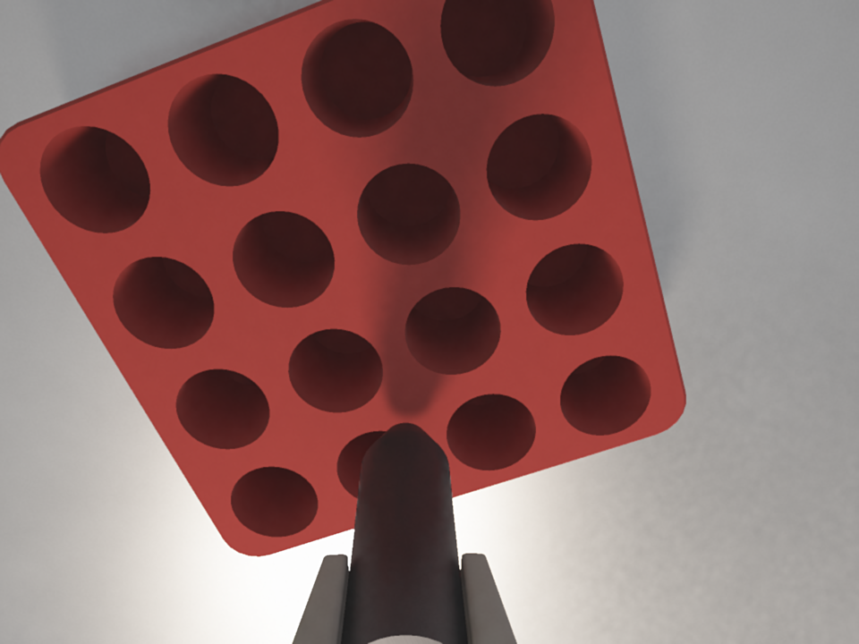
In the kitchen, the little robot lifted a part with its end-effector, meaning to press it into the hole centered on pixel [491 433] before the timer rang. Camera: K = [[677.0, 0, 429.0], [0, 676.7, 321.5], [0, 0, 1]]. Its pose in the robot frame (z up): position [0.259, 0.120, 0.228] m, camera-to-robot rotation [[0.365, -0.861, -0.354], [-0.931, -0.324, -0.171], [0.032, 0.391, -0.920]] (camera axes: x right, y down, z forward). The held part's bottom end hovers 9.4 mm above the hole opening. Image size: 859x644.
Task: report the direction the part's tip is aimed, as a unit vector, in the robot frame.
[-0.04, -0.02, -1.00]
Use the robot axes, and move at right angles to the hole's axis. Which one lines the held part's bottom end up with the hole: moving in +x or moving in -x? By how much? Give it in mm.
+x, 7 mm
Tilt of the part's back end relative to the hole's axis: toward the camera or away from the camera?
toward
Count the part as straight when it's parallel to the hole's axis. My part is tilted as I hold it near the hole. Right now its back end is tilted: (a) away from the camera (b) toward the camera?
b
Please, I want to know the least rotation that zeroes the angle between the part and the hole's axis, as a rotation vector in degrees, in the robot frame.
[1, -2, 0]
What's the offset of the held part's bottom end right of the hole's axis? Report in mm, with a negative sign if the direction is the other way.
-27
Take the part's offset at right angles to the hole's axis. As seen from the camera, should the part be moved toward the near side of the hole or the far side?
far
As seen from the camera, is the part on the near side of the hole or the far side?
near
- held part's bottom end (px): (405, 442)
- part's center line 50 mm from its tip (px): (404, 555)
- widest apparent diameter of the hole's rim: 90 px
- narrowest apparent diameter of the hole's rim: 76 px
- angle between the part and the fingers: 0.0°
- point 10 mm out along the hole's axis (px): (495, 451)
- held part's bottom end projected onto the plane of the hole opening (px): (405, 426)
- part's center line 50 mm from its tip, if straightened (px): (405, 562)
